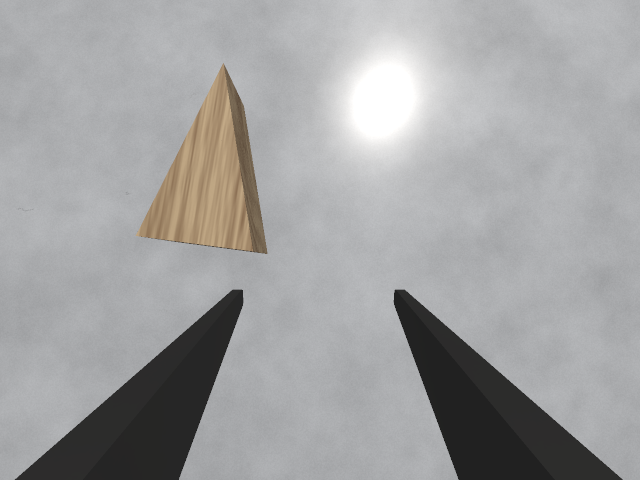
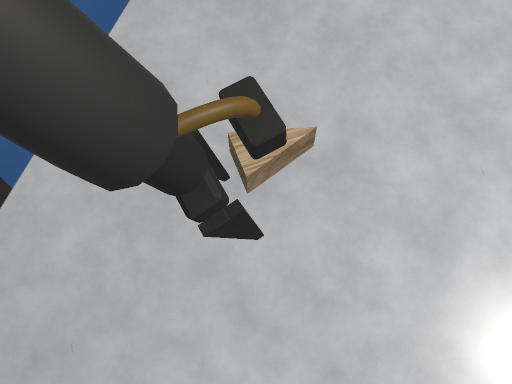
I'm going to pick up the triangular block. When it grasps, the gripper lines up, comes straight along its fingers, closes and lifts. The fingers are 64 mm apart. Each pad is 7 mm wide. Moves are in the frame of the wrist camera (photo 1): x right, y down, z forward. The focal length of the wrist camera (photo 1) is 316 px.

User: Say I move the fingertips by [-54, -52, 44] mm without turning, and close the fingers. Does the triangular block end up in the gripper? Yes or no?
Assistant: Yes
